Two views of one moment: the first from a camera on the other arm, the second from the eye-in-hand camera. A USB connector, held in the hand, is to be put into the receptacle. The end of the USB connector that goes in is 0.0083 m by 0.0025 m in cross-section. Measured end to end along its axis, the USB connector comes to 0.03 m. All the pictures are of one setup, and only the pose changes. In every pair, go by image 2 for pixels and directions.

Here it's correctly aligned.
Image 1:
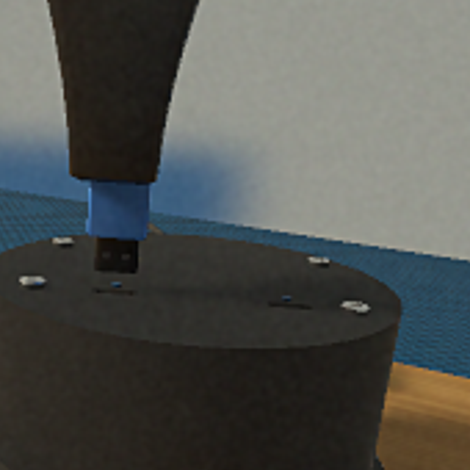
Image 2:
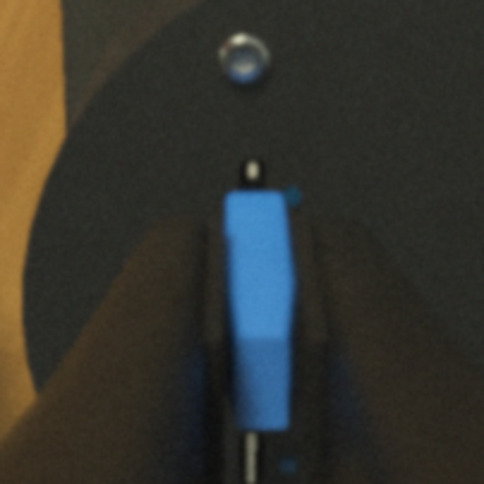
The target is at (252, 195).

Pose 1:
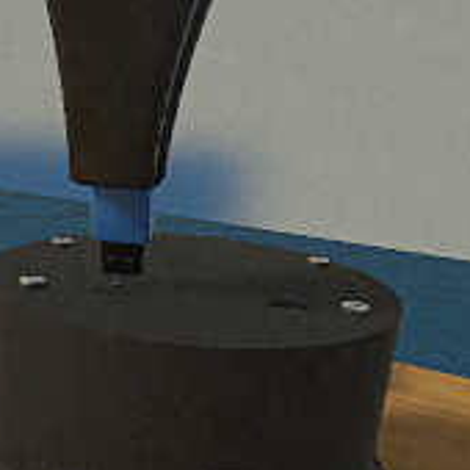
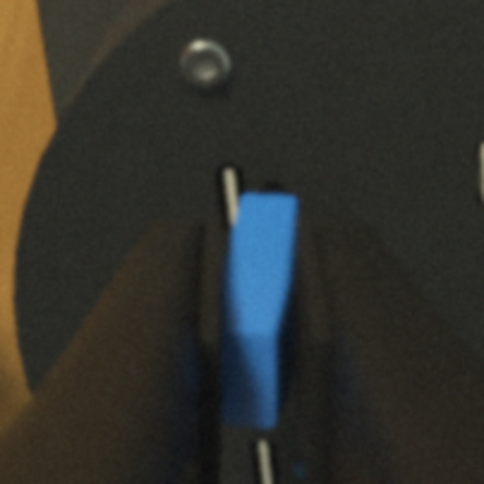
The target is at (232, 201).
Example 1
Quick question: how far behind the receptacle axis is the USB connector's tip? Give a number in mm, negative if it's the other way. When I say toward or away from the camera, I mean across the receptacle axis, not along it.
0
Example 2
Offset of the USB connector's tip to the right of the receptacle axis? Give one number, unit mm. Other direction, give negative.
4
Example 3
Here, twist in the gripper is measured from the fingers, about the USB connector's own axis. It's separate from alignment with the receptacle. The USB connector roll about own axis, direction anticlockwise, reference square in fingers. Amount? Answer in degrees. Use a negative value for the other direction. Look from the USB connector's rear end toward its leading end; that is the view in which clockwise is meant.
0
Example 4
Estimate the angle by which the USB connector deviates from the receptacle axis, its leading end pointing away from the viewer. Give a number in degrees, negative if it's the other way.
1
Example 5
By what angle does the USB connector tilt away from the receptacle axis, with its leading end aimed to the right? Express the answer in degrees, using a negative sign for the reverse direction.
5

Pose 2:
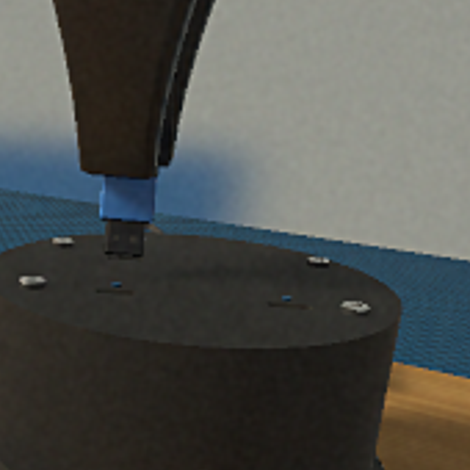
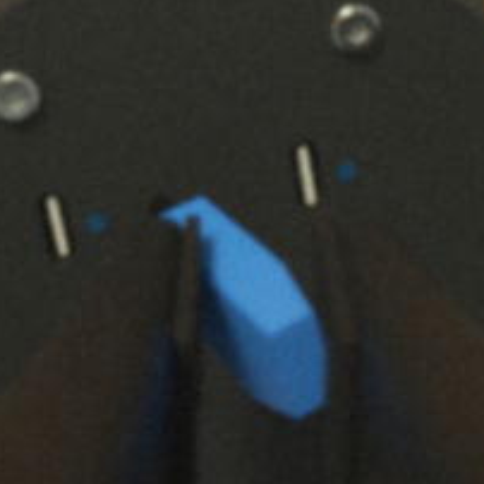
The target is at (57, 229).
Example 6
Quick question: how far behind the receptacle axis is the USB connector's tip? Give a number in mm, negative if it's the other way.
-3
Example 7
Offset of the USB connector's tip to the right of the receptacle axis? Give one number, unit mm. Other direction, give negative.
12
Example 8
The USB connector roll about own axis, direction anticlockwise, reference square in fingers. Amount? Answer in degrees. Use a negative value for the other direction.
16
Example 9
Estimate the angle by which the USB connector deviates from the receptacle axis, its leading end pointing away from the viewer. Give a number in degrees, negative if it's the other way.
5
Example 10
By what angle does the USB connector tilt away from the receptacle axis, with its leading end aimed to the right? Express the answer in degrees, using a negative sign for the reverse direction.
-19

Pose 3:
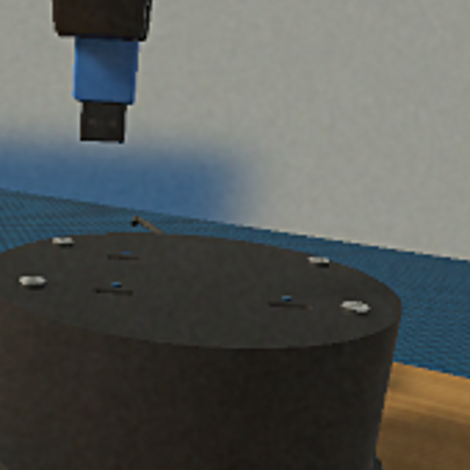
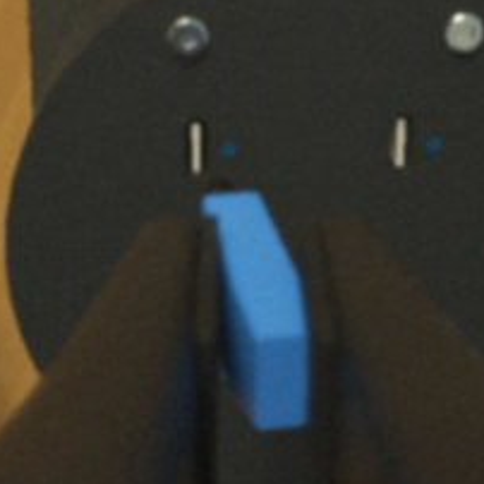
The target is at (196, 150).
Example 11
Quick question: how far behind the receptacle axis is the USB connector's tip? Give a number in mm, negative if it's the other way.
-4
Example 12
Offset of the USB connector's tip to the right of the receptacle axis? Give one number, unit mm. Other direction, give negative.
2
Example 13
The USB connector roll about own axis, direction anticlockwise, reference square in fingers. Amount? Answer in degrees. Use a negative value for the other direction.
0
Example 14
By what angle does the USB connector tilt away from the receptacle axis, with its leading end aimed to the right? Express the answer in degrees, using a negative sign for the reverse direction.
-6

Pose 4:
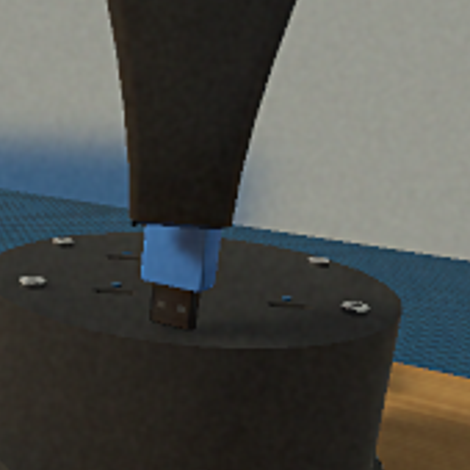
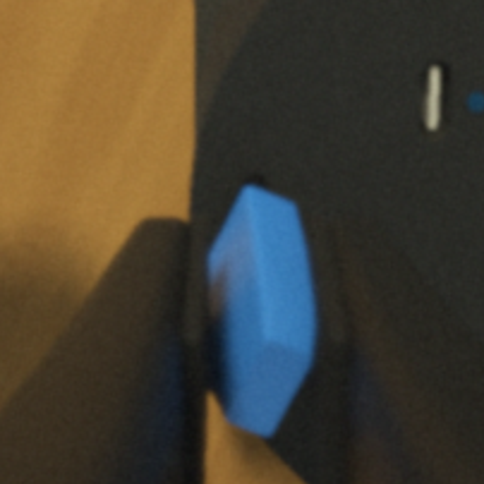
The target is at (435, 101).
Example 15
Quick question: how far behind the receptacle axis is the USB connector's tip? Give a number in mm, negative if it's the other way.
5
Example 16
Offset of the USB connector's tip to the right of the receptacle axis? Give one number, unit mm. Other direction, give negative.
-22
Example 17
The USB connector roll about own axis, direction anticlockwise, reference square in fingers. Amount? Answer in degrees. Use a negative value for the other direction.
-25
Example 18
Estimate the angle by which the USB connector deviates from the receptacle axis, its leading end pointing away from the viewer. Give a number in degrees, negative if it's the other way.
-3
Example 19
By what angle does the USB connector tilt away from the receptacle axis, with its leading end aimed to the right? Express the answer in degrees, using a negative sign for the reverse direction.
-2

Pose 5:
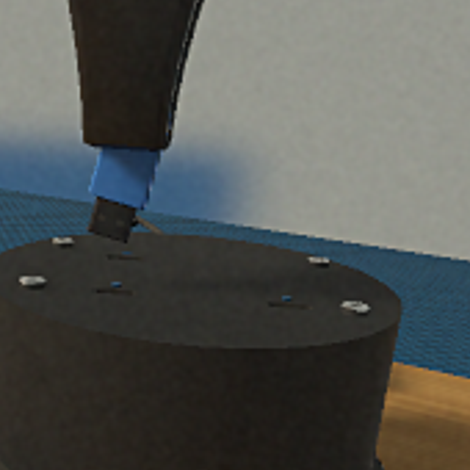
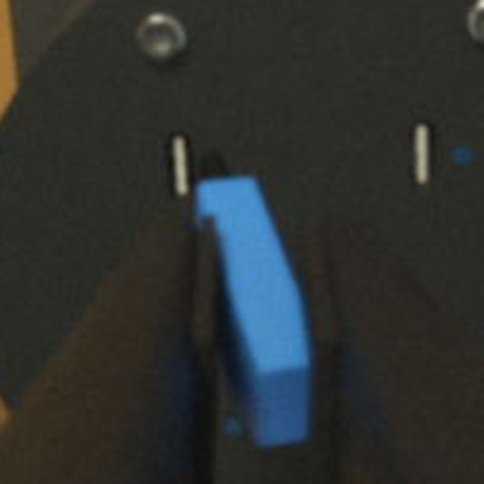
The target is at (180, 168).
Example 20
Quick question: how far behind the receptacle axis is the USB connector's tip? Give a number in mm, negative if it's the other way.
-3
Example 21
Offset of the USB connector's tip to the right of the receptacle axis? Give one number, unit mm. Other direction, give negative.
4
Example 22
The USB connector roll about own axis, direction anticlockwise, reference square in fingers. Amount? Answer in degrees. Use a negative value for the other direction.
-1
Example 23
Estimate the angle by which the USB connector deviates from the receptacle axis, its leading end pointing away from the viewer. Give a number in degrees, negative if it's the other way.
-10
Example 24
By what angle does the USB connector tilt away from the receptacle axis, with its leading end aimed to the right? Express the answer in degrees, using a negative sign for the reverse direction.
-13
